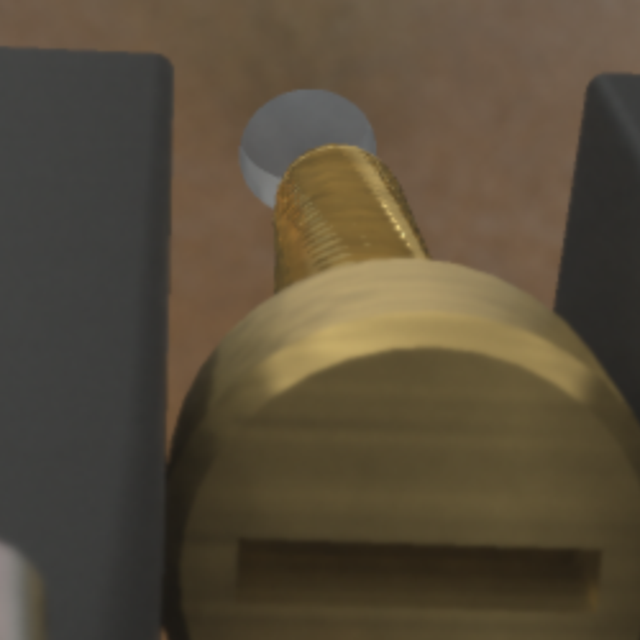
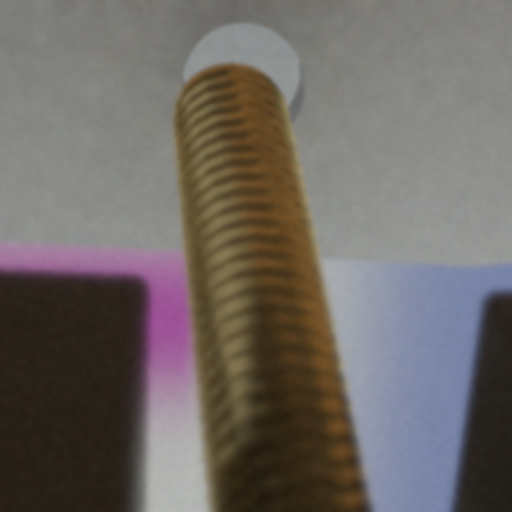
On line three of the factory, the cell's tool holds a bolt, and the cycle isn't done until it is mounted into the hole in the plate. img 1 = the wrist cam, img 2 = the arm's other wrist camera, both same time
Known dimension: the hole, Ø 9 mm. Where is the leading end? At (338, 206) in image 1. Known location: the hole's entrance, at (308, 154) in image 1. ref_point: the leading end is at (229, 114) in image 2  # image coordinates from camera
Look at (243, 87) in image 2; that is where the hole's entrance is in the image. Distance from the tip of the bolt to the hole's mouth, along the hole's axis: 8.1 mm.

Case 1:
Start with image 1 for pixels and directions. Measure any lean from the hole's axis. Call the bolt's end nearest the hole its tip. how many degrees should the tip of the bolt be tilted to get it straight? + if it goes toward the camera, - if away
+15°
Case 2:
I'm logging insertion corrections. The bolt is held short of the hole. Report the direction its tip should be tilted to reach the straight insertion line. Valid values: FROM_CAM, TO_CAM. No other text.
TO_CAM
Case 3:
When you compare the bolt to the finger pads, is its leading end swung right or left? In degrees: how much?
right, 3°
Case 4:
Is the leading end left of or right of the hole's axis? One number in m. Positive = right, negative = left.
0.001
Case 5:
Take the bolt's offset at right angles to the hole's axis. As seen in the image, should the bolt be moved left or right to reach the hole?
Left
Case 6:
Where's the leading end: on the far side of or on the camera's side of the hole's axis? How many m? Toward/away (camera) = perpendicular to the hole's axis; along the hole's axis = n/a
0.000 m
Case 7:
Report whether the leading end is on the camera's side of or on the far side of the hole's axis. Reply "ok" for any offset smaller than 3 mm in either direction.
ok
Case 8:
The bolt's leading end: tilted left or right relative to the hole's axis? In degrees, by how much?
0°
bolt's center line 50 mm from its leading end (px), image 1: (401, 494)
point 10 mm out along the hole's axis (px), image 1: (321, 220)
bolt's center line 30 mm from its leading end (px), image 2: (272, 395)
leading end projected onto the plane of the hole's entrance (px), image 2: (227, 87)
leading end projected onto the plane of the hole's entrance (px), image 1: (326, 153)
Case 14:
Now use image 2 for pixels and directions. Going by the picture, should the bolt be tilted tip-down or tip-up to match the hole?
tip-down
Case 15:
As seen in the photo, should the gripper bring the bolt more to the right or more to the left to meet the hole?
It should bring it more to the right.
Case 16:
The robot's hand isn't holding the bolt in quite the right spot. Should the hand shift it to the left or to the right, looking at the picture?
It should shift it to the right.
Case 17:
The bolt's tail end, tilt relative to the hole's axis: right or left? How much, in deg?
right, 3°
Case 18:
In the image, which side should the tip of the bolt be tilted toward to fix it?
Right
